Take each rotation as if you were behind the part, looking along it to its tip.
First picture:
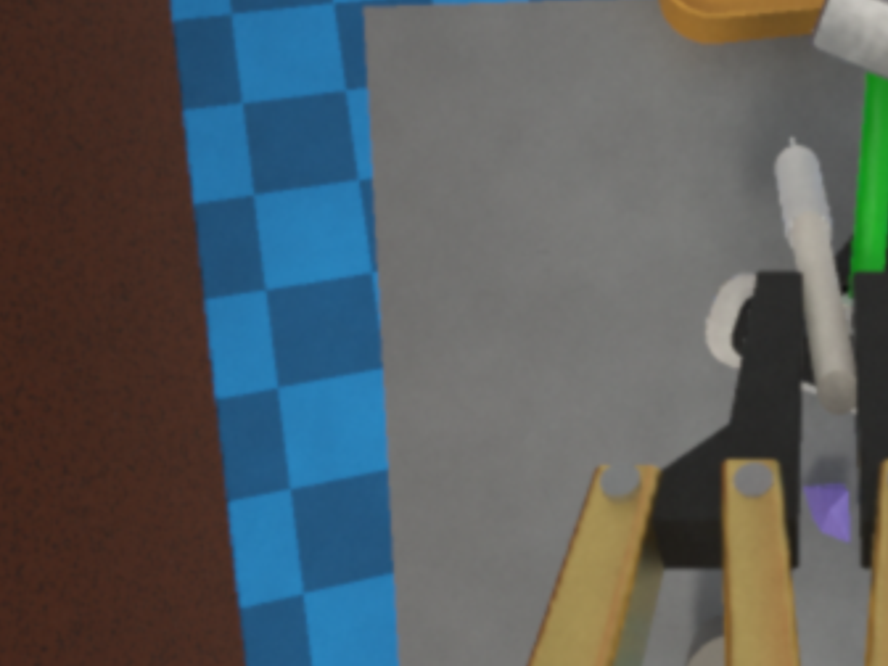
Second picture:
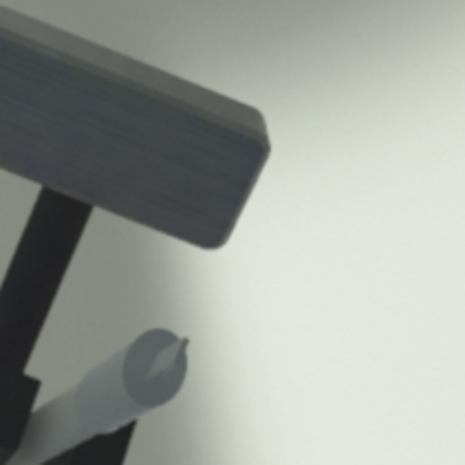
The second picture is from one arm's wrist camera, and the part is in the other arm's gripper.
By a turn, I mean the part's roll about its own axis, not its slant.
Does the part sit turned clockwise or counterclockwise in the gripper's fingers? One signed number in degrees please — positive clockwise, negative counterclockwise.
-6.6

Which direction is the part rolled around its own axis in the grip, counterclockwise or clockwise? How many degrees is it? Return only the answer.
6.6° counterclockwise
